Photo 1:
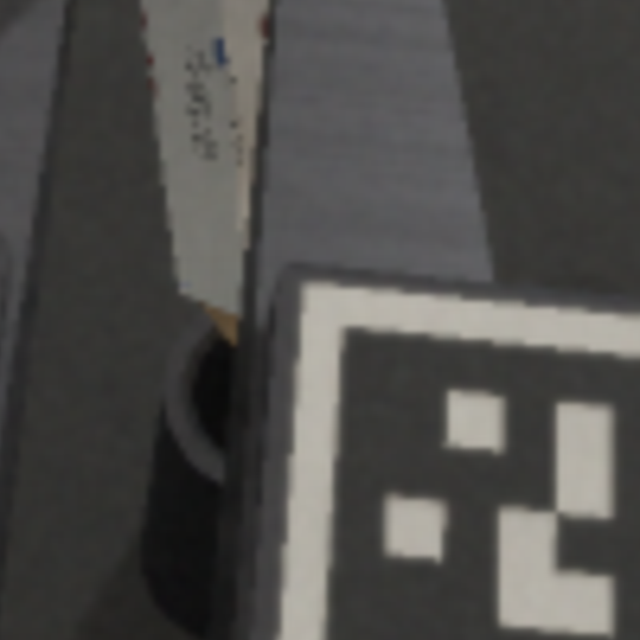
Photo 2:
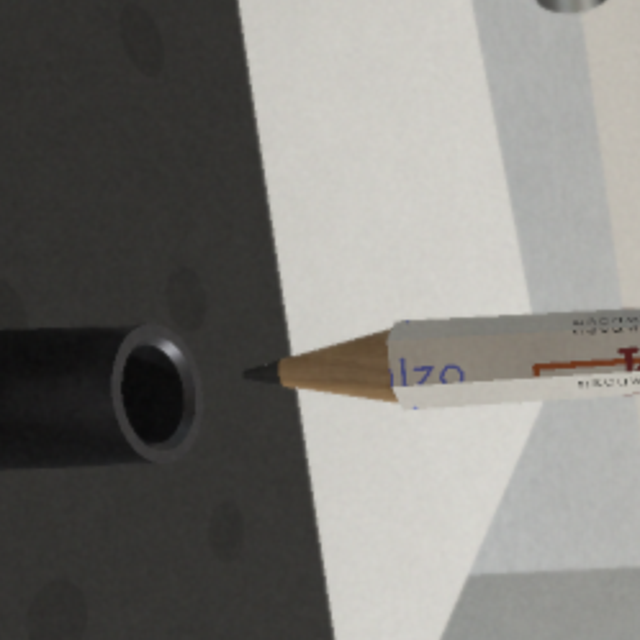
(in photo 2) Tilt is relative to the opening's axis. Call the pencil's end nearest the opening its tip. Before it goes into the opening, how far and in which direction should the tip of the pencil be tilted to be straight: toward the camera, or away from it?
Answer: 9° away from the camera
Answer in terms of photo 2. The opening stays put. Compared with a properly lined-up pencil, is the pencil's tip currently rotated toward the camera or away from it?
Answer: The tip is rotated 9° toward the camera.
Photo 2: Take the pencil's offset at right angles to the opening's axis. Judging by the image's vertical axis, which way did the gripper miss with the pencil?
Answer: Up
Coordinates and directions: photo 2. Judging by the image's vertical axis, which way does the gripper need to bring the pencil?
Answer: Down
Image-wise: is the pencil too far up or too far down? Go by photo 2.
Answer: Too far up
